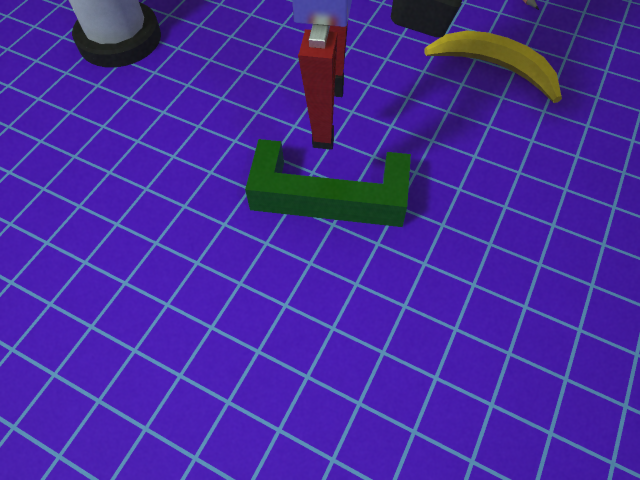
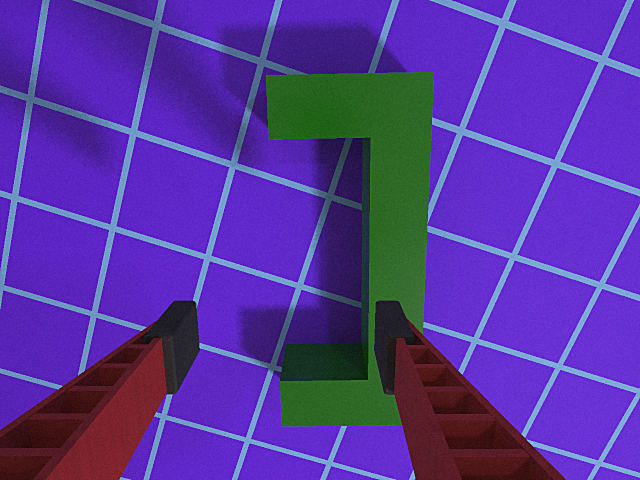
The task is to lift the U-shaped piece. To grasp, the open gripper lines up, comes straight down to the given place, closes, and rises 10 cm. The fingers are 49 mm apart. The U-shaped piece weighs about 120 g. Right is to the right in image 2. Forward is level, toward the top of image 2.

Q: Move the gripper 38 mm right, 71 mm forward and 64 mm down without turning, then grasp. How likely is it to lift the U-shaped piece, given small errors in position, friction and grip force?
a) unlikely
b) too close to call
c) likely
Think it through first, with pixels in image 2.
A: Open fingertips: [331, 80] and [461, 79]
Their height above the table: 8 mm
Way in: a finger hits the U-shaped piece at [313, 95].
Answer: a
